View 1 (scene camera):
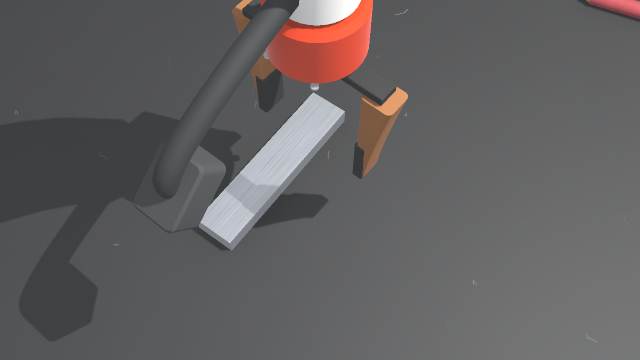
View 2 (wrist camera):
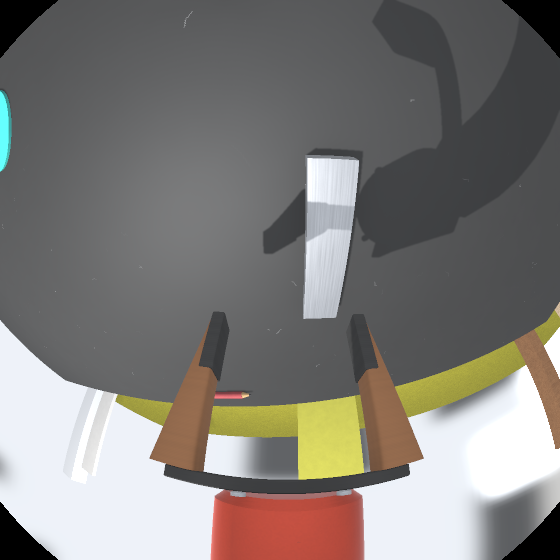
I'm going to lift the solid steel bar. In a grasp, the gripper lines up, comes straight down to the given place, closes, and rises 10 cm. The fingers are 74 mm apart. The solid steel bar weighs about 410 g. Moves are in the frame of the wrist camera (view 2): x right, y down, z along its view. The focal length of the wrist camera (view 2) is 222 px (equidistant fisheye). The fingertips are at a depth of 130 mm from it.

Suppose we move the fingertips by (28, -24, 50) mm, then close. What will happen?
It's held firmly, and lifts cleanly.
